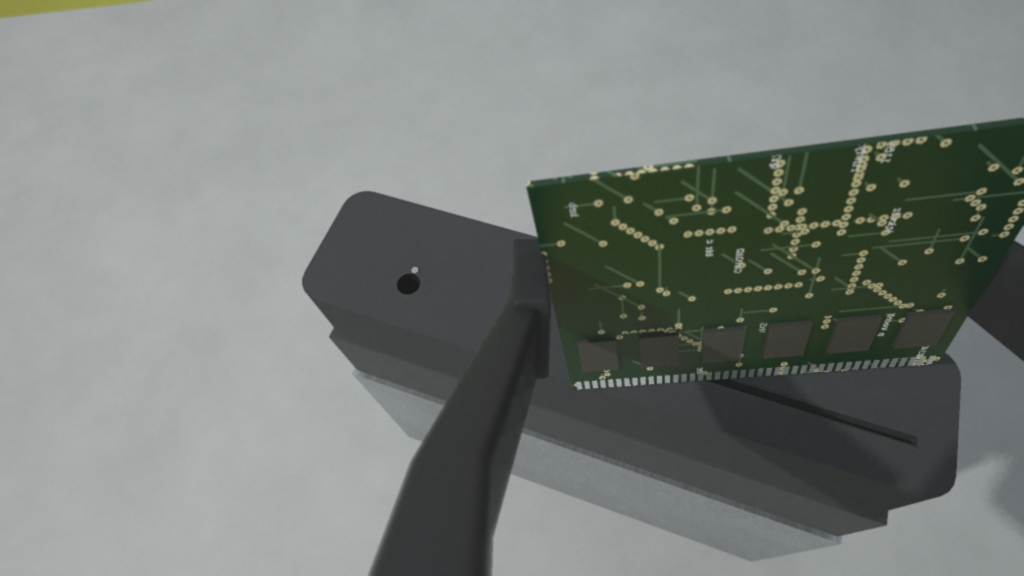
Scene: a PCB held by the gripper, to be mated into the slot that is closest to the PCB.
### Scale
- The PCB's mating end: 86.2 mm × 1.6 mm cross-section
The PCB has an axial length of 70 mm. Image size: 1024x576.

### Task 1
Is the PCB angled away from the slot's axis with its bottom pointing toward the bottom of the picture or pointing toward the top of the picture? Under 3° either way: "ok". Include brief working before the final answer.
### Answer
Bottom at (746, 375)
50 mm back along its center line: (771, 235)
If it were straight, that would be at (824, 282)
The difference has a component of 54.6 px toward the top of the picture
At about 4.94 px/mm, that's 54.6 / 4.94 = 11.1 mm
Its rear end leans asin(11.1 / 50) = 13° that way, so its bottom points toward the bottom of the picture
=> down
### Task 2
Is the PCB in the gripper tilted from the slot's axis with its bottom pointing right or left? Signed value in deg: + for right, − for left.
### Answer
7
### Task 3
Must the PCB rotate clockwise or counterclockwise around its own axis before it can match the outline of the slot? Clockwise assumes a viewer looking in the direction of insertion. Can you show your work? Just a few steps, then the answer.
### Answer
Across its bottom, its midline runs from (580, 387) to (926, 362)
Matched to the slot, that would run from (587, 341) to (940, 416)
So it's rolled about 20° counterclockwise
=> clockwise
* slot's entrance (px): (738, 385)
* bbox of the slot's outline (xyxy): [580, 333, 913, 443]
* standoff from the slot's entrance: 7.9 mm
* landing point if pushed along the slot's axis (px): (737, 385)
